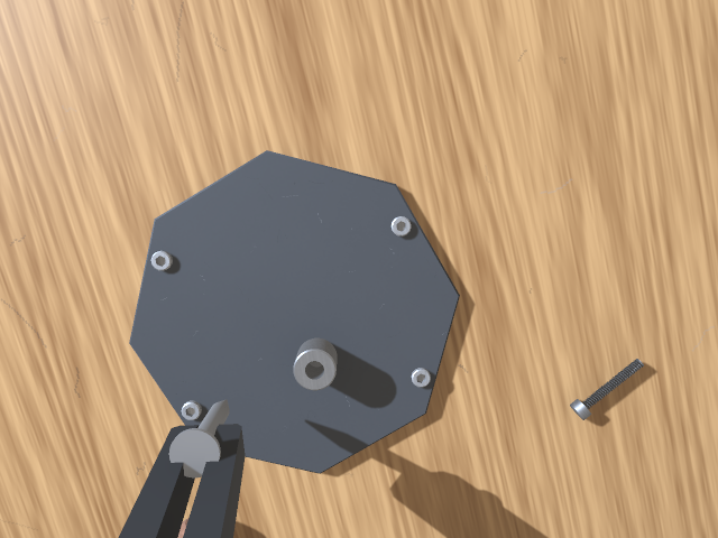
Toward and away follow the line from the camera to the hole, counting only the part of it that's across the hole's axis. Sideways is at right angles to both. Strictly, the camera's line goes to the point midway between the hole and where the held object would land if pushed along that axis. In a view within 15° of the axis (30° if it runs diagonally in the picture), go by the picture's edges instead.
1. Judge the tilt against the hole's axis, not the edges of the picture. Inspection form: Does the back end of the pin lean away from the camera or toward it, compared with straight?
The back end leans 2° toward the camera.
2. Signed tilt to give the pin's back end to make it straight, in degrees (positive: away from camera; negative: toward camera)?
+2°
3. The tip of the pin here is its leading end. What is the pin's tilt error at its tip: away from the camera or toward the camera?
The tip is off by 2° away from the camera.
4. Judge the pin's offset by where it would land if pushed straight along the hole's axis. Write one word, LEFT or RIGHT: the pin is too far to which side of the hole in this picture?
LEFT
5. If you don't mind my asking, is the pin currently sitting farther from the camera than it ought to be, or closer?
farther
